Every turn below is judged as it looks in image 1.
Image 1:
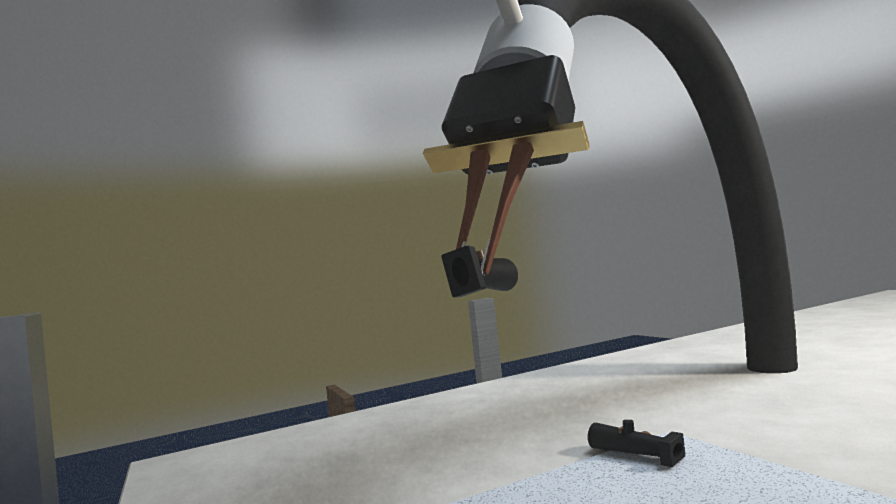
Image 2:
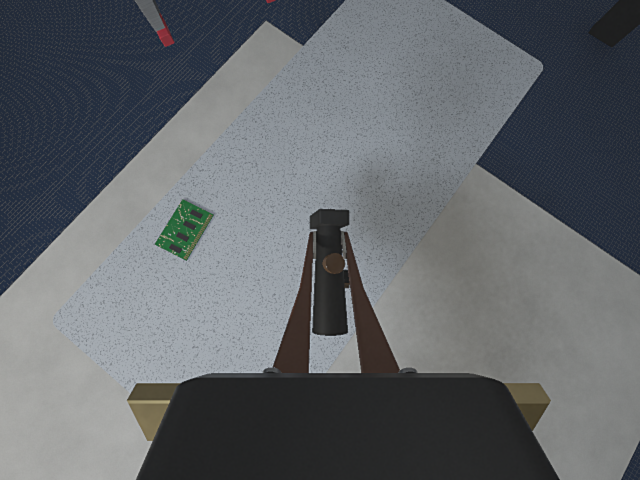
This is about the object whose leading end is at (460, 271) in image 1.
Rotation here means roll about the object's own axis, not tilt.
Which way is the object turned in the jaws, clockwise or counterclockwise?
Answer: counterclockwise
